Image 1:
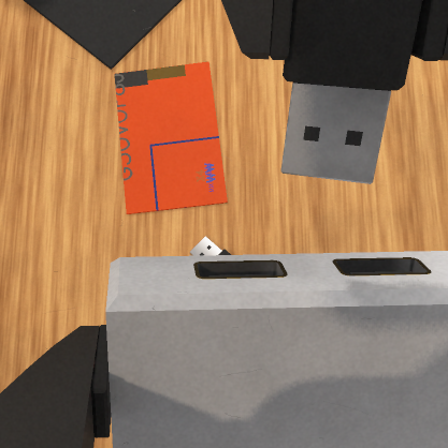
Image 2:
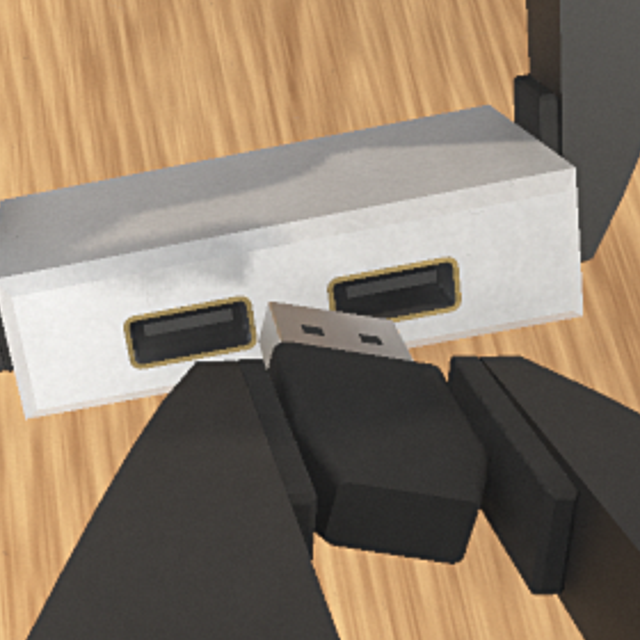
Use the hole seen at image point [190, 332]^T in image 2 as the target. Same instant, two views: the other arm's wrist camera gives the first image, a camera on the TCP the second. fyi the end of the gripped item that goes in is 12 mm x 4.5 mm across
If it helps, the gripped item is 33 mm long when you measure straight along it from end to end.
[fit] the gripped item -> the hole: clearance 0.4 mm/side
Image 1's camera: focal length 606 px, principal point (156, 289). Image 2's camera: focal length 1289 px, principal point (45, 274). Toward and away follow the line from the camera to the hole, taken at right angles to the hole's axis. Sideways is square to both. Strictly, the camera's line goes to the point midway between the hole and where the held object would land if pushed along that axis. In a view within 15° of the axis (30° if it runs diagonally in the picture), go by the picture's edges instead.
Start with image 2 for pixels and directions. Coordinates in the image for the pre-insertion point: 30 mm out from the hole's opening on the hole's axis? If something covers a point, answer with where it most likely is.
(230, 474)
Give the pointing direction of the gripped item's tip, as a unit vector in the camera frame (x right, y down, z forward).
[0.04, -0.37, 0.93]
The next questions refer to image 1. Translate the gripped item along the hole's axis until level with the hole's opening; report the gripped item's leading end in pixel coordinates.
(314, 282)
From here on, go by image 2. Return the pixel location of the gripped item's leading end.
(325, 331)
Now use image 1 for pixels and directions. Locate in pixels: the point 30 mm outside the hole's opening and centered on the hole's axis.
(415, 62)
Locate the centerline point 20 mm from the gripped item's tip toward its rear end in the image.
(353, 13)
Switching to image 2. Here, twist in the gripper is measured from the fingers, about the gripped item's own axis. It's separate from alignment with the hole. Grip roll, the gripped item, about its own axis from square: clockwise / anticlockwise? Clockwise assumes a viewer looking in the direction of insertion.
clockwise
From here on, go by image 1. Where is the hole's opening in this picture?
(380, 266)
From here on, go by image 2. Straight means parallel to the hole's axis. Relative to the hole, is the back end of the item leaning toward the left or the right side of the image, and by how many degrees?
Toward the left side, 3 degrees
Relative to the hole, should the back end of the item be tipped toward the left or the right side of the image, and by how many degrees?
Toward the right side, 3 degrees
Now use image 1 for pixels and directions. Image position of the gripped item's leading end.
(326, 175)
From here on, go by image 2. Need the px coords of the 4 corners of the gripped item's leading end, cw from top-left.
(267, 299), (394, 319), (382, 362), (257, 342)
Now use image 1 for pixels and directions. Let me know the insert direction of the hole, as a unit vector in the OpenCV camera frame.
[0.01, 0.90, 0.44]
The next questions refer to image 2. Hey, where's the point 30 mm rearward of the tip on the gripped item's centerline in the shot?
(392, 502)
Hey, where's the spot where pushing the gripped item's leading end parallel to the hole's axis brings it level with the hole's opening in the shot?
(293, 269)
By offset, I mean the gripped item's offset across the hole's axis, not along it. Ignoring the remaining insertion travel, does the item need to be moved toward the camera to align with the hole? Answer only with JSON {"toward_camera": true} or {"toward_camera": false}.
{"toward_camera": false}
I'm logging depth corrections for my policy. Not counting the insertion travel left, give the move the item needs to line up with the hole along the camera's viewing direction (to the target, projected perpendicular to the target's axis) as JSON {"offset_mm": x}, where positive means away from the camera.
{"offset_mm": 3}
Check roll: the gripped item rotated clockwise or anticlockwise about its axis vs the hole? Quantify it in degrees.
clockwise, 20 deg
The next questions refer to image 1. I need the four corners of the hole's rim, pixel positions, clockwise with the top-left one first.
(335, 260), (414, 259), (428, 272), (345, 274)
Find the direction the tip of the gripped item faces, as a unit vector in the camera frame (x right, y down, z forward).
[-0.04, 0.90, 0.44]
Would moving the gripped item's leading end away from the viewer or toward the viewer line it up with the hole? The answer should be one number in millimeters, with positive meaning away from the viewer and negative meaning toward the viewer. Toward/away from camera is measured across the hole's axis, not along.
9
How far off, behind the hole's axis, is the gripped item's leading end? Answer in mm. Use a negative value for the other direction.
-9
